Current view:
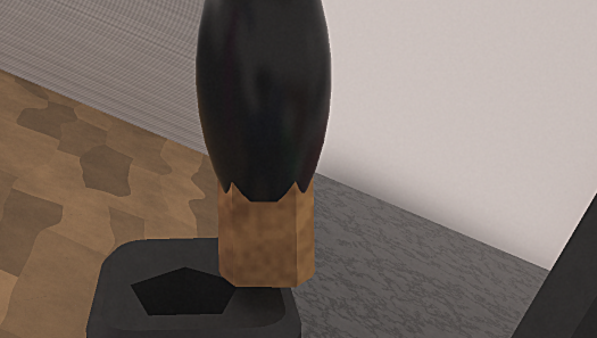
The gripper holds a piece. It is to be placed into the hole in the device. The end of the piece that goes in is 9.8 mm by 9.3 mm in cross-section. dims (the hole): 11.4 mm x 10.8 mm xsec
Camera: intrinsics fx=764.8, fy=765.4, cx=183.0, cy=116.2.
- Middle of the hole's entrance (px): [185, 291]
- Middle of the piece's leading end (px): [266, 278]
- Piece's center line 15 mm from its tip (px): [263, 129]
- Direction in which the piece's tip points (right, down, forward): [0.01, 1.00, -0.02]
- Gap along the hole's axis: 1.4 mm
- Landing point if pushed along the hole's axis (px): [266, 291]

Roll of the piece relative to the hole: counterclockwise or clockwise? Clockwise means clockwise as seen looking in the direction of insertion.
Clockwise

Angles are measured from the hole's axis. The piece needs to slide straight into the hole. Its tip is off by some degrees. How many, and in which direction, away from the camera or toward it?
14 degrees, toward the camera.

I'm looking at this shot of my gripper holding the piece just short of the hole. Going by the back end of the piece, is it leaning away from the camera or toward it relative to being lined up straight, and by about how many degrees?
Away from the camera, 14°
